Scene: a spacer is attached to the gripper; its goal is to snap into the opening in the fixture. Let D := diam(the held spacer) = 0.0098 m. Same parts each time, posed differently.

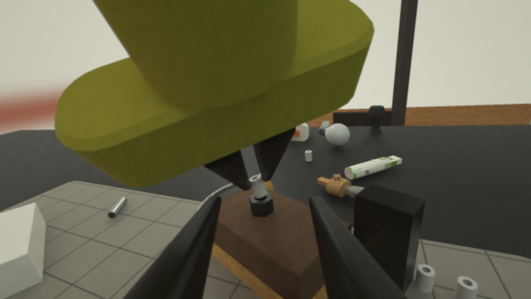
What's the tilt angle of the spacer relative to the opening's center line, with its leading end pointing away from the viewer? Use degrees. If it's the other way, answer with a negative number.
-2
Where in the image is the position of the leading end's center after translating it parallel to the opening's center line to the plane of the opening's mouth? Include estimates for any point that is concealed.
[261, 199]
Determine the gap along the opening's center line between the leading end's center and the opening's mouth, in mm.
4 mm

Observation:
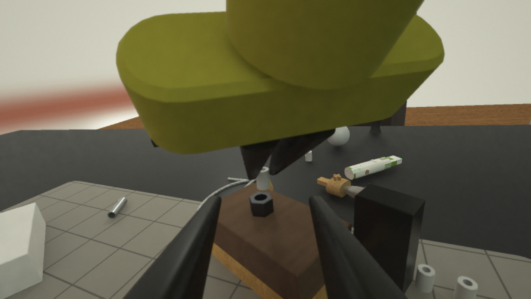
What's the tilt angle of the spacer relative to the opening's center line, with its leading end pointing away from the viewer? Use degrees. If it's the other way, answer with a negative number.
-1
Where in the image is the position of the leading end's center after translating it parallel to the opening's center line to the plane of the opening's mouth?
[264, 199]
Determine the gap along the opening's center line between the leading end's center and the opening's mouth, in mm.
11 mm

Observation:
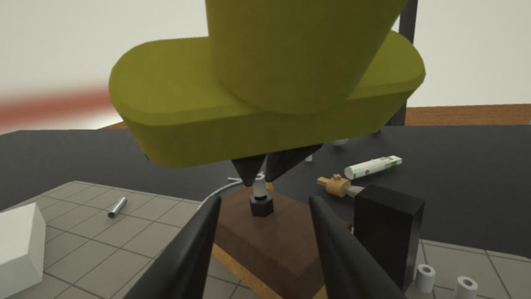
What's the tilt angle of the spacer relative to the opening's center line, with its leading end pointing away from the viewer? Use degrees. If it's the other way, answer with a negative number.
0
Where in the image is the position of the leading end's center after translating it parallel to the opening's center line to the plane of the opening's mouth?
[260, 197]
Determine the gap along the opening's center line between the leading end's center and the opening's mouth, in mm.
3 mm

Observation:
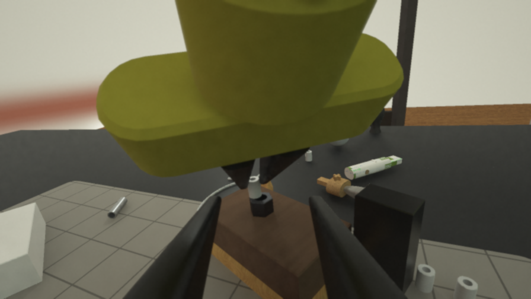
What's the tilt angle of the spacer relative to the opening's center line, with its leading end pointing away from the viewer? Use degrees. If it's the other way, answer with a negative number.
0
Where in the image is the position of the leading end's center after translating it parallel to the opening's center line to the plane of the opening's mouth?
[255, 195]
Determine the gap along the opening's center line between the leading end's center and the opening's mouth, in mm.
0 mm

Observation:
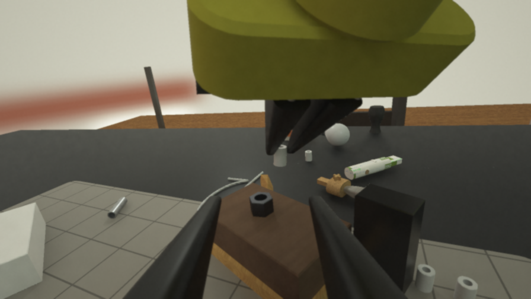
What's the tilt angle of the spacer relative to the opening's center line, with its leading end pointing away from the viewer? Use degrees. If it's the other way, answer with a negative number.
-1
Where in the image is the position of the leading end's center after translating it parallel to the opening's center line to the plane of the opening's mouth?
[281, 190]
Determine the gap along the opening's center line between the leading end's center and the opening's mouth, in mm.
22 mm

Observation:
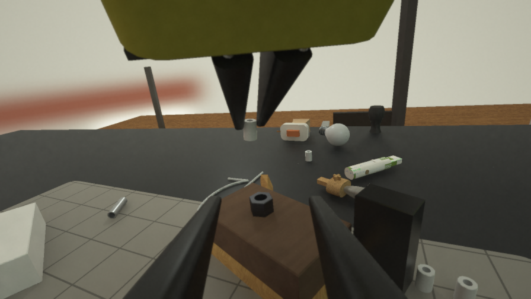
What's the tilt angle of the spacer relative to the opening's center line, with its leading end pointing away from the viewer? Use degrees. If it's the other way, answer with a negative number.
2
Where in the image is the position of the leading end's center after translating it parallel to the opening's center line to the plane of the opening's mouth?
[256, 190]
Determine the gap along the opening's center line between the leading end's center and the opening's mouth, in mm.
44 mm

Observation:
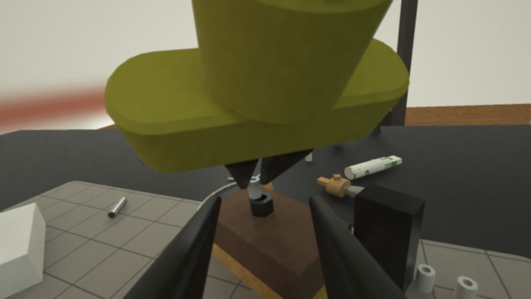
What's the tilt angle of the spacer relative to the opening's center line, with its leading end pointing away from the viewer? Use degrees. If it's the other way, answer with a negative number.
0
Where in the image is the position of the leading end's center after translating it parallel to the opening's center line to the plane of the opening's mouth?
[255, 195]
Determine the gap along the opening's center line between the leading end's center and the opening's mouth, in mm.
0 mm

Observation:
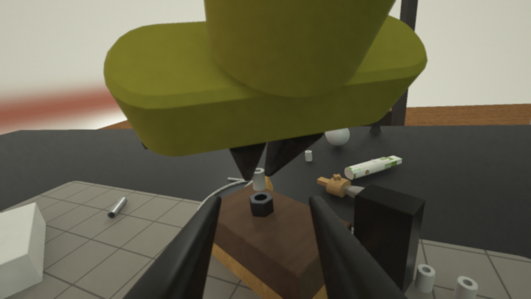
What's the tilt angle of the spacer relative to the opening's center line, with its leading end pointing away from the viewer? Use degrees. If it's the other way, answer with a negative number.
0
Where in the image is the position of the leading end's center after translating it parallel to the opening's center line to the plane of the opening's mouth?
[260, 197]
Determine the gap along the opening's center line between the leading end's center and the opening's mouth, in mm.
8 mm
